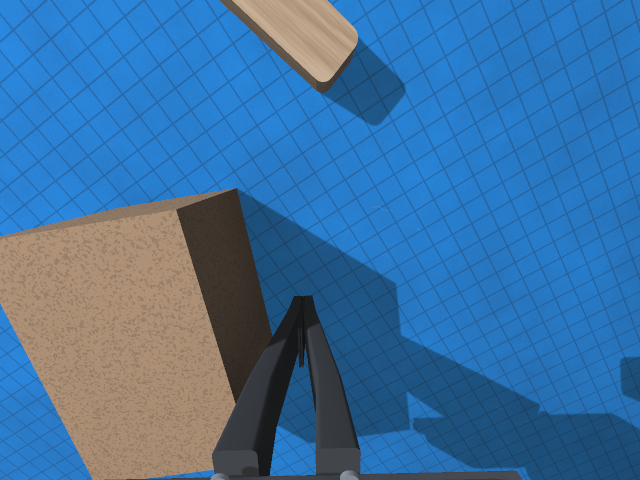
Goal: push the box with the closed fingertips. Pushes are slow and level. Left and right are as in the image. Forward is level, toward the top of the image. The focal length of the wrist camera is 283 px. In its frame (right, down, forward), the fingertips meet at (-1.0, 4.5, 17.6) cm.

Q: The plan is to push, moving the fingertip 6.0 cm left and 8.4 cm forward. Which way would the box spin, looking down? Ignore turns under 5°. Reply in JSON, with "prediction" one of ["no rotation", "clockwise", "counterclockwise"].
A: {"prediction": "counterclockwise"}

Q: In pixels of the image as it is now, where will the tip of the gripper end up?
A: (189, 174)

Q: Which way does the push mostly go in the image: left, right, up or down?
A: up

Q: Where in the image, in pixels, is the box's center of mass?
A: (175, 317)
